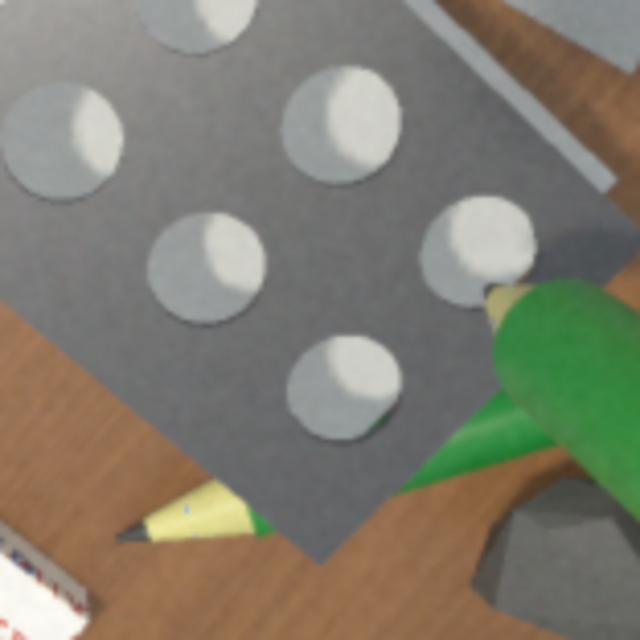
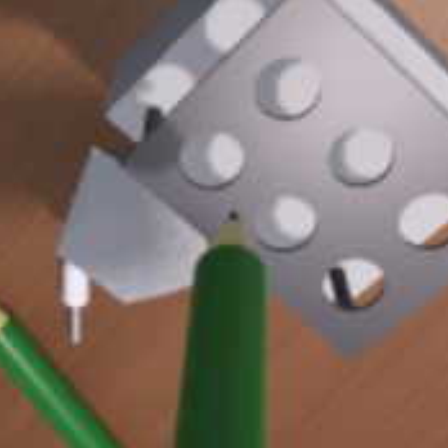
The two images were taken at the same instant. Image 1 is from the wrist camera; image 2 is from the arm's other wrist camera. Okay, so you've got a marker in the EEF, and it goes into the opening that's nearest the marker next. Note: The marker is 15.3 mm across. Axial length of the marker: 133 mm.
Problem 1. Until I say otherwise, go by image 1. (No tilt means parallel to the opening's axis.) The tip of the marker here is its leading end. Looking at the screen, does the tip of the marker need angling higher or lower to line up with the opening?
Higher
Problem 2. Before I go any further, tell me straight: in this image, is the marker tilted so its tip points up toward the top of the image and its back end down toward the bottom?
No
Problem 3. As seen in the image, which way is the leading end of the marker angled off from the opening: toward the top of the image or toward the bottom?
bottom
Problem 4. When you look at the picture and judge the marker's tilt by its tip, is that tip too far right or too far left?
The tip is too far left.
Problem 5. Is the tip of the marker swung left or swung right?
It's swung left.
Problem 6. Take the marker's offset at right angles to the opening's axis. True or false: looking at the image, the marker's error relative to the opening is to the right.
False
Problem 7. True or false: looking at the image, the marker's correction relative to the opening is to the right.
True
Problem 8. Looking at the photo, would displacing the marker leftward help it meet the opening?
No
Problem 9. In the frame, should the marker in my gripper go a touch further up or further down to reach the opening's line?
down
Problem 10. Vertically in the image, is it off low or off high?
High
